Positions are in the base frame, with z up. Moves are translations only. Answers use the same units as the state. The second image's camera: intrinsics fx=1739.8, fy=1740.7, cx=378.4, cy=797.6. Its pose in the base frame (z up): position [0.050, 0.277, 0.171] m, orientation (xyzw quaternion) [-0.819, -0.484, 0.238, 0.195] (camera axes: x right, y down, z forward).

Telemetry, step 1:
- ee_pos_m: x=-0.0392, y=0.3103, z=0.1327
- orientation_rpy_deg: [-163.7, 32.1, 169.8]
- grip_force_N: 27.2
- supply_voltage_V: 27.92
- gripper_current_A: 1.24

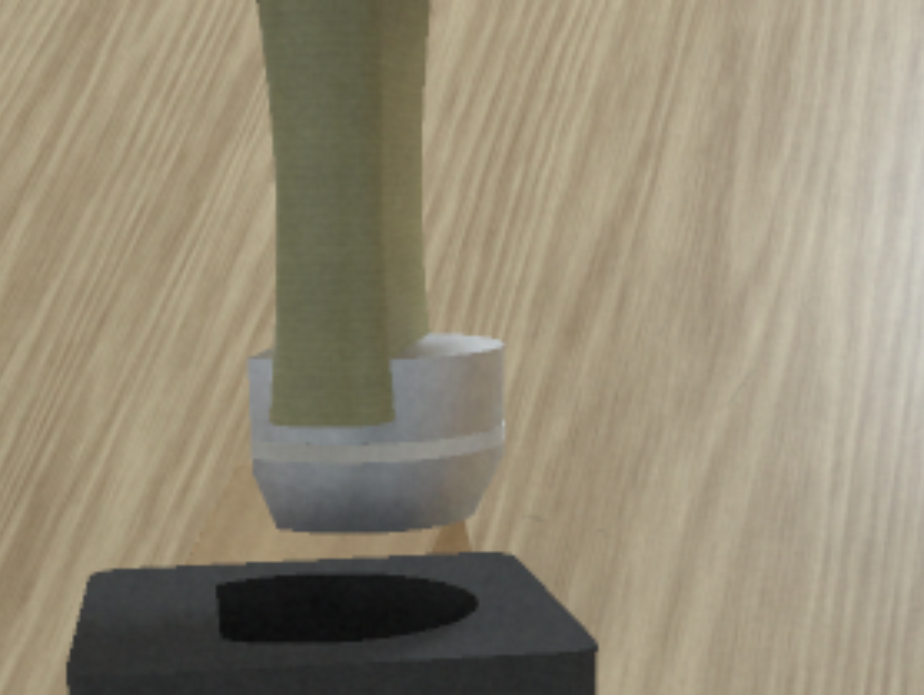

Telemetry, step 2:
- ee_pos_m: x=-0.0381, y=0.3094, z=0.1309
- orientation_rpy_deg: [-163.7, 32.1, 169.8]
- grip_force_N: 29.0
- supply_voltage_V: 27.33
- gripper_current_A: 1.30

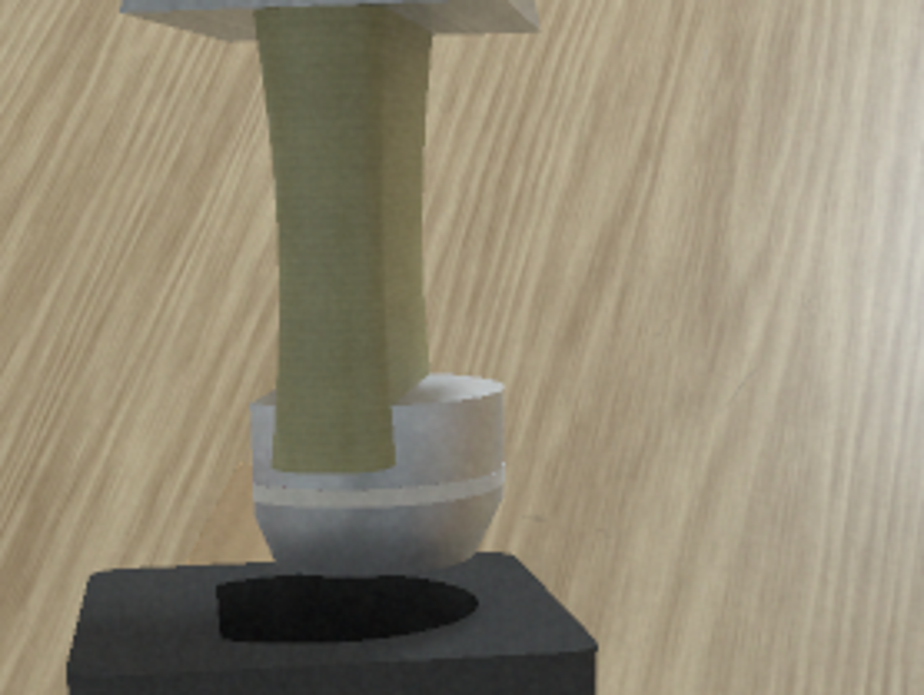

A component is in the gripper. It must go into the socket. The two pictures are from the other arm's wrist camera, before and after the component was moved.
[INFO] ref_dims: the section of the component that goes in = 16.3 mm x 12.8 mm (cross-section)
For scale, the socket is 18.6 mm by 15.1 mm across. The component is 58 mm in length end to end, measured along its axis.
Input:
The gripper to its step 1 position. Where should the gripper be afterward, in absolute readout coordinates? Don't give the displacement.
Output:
x=-0.0392, y=0.3103, z=0.1327
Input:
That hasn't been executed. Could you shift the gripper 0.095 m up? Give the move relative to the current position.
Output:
x=0.0000, y=0.0000, z=0.0950
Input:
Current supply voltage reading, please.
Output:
27.33 V
